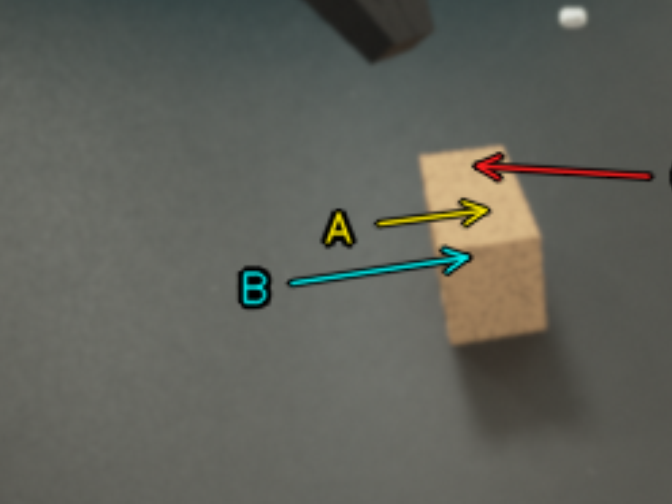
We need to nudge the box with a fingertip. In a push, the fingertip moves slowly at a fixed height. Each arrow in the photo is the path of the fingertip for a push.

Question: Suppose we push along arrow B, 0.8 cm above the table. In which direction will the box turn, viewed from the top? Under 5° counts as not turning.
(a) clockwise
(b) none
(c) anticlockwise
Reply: b
